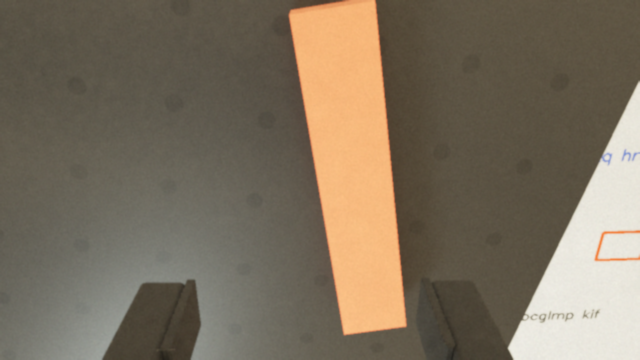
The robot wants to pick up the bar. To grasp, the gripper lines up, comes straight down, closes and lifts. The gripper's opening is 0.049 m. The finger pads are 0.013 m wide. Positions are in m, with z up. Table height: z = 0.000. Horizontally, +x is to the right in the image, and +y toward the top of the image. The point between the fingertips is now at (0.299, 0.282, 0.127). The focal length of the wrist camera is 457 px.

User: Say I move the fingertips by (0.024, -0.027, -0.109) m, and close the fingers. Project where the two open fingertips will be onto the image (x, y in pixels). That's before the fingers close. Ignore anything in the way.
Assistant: (307, 190) and (412, 190)

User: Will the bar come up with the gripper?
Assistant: Yes

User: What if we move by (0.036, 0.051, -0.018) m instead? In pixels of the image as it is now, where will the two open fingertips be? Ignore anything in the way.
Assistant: (358, 52) and (585, 53)

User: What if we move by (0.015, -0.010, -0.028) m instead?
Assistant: (277, 263) and (446, 262)

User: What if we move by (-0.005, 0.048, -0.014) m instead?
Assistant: (164, 71) and (401, 72)
